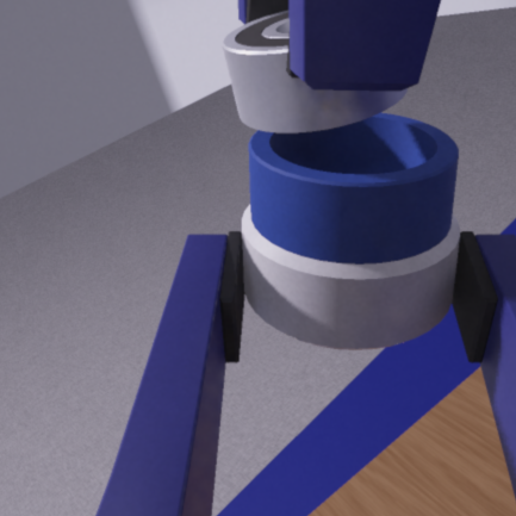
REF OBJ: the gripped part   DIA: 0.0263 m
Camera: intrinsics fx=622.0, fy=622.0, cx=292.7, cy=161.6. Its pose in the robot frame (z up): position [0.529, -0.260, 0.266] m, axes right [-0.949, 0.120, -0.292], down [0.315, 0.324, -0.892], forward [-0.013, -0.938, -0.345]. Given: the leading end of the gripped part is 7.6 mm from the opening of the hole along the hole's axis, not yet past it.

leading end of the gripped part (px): (322, 97)
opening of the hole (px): (352, 141)
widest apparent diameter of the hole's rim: 167 px
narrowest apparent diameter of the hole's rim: 59 px
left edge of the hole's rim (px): (269, 139)
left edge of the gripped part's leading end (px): (240, 110)
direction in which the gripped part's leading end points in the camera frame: [0.19, 0.89, 0.42]
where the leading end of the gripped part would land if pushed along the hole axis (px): (321, 143)

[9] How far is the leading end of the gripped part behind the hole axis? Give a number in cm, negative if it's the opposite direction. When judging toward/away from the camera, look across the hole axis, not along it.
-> -0.2

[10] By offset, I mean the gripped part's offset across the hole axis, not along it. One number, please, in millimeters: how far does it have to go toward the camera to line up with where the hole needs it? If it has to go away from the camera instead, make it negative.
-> -2 mm

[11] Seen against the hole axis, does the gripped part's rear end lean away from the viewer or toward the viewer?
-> toward

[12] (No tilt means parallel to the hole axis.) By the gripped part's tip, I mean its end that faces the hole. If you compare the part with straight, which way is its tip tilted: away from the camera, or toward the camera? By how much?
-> Away from the camera, 3 degrees

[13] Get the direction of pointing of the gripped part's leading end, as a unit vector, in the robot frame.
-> [0.10, -0.08, -0.99]

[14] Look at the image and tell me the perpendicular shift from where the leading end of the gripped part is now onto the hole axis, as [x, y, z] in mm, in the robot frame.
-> [-4.9, -0.5, -1.4]

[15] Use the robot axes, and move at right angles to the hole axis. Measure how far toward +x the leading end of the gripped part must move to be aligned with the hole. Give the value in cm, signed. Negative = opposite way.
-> -0.5

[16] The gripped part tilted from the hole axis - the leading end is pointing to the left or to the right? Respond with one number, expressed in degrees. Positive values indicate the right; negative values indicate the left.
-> 11

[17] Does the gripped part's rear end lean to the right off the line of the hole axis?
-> no

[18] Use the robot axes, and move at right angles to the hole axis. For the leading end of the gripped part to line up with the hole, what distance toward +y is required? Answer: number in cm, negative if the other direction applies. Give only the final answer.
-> -0.1

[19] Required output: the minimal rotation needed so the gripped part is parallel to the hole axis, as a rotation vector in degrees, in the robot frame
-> [1, -11, 1]
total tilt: 11°
